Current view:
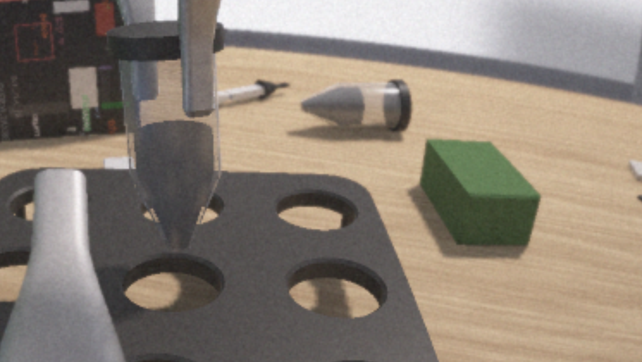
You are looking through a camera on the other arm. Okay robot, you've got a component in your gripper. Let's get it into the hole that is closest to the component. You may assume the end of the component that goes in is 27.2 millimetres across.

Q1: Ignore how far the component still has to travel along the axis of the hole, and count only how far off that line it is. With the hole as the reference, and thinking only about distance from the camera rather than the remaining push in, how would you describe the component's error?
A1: Further from the camera than the target

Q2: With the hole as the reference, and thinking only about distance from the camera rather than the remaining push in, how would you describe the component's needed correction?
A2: Closer to the camera

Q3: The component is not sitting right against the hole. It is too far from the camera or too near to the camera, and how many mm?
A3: Too far from the camera, by 7.2 mm.

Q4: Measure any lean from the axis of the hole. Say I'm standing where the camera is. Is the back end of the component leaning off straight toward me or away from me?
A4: Away

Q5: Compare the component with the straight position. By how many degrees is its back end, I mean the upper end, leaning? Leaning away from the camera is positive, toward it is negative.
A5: +4°

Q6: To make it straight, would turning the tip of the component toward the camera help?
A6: No

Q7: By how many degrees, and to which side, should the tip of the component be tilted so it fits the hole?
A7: 3° to the left

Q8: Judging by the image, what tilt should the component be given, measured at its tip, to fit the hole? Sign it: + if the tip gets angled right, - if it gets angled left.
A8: -3°

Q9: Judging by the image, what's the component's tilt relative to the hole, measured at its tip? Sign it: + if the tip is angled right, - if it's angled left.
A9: 3°

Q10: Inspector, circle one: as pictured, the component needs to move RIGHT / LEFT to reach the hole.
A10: Left

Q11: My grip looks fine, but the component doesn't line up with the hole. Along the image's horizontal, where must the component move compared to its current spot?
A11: To the left of it.

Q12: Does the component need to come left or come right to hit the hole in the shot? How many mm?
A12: Left, 2.2 mm
